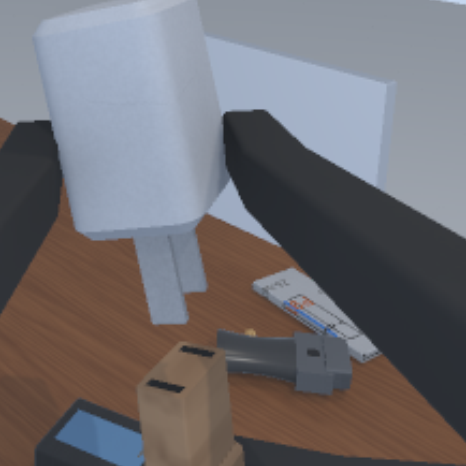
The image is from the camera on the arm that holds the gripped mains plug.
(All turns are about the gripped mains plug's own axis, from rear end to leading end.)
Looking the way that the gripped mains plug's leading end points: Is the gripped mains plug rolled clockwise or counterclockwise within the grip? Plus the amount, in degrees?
clockwise, 22 degrees

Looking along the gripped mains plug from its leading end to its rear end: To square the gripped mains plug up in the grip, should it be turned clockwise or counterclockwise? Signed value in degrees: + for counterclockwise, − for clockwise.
-22

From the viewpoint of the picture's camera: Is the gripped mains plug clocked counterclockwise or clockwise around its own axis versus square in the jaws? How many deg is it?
clockwise, 22 degrees

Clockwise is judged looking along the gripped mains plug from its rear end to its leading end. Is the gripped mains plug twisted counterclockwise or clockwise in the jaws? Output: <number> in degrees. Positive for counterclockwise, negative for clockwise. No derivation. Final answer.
-22
